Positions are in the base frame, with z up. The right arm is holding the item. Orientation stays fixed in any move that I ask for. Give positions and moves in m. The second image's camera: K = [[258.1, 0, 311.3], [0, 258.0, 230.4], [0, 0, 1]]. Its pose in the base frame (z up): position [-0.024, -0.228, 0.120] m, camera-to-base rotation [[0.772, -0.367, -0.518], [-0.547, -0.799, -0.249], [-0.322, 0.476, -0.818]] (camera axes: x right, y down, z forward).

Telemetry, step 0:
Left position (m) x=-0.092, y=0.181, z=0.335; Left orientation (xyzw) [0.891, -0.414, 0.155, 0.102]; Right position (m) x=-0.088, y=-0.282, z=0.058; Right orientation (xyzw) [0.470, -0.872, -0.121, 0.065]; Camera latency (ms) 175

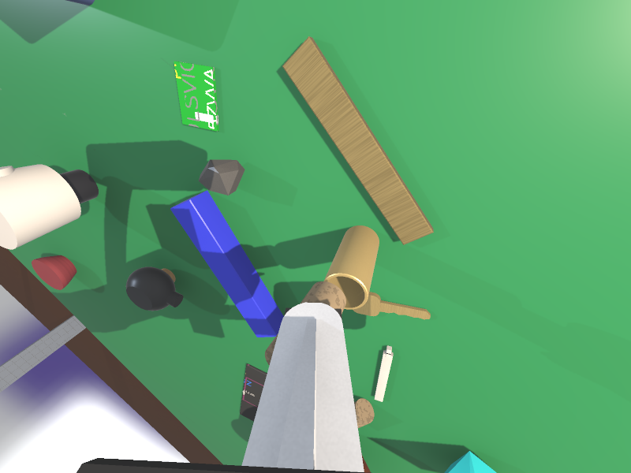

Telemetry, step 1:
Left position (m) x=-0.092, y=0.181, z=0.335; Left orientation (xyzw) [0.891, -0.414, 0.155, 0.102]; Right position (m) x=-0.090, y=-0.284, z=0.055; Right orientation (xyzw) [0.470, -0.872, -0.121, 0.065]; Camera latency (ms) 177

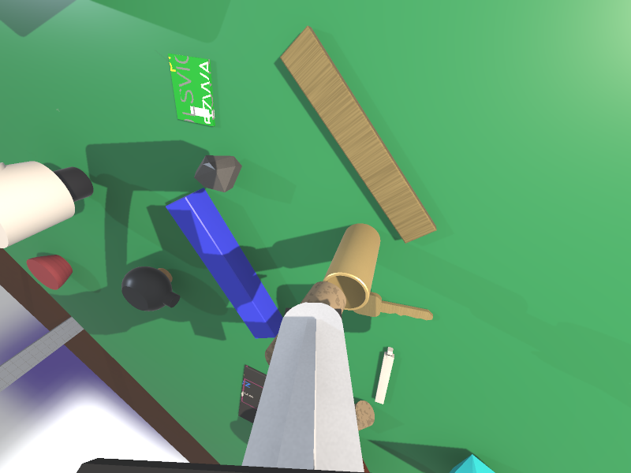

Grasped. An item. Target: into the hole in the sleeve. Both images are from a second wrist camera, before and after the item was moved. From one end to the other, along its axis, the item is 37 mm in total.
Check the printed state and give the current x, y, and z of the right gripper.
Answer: x=-0.090, y=-0.284, z=0.055
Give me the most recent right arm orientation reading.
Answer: [0.470, -0.872, -0.121, 0.065]
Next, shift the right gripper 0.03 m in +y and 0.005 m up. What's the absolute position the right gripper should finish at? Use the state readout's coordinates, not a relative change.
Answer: x=-0.090, y=-0.254, z=0.060
